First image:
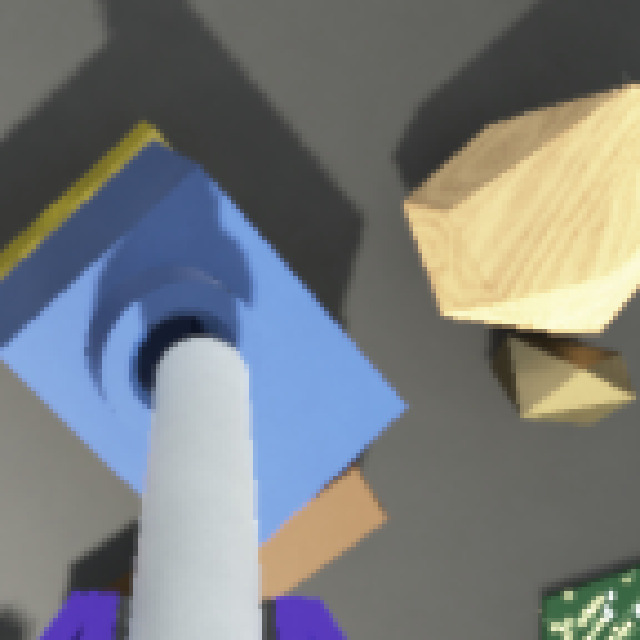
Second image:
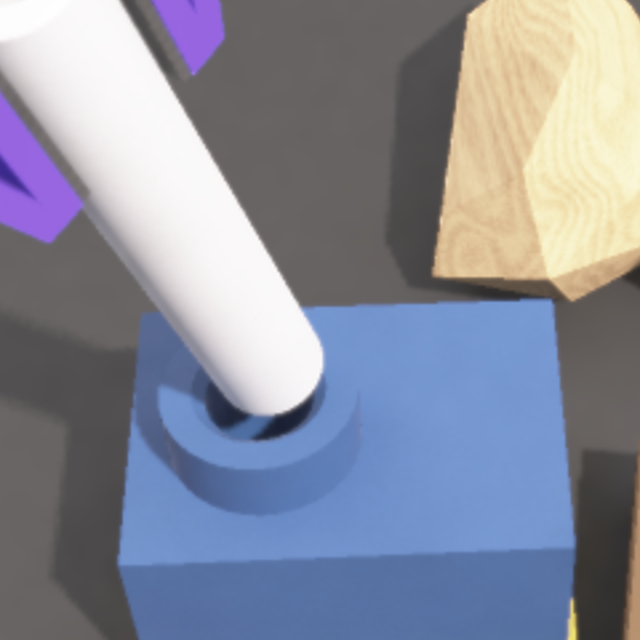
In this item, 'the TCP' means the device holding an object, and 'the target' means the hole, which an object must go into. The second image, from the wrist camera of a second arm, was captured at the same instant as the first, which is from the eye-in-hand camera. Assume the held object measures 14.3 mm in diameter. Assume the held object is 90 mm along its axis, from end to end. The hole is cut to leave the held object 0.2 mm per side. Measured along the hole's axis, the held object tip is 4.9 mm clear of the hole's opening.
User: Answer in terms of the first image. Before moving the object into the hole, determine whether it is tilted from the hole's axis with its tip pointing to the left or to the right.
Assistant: Right

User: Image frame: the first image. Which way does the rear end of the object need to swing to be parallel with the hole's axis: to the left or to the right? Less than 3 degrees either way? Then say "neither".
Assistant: Right

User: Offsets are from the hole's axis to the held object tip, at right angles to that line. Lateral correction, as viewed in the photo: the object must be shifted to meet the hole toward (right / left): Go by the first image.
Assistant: Left

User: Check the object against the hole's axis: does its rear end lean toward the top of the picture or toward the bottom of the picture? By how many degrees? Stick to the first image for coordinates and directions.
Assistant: Down, 3 degrees

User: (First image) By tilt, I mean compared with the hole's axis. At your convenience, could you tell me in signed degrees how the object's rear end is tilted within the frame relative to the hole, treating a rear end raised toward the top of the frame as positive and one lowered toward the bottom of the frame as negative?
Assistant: -3°

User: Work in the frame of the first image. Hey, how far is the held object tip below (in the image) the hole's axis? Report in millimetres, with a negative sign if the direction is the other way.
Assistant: 1

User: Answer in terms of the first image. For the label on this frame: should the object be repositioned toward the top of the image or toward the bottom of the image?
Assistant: Top
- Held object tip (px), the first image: (202, 380)
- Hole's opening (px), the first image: (183, 363)
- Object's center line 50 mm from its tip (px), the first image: (198, 542)
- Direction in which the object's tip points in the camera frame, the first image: [0.07, -0.21, 0.98]
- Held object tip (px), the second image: (269, 364)
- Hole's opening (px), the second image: (258, 389)
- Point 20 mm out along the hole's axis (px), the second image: (243, 289)
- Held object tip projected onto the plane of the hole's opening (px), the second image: (272, 387)
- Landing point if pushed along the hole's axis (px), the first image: (192, 370)

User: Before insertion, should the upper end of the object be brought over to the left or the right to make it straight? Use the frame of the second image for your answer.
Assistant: right

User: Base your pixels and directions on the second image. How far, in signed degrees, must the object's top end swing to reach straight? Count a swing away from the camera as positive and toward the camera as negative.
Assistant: +15°
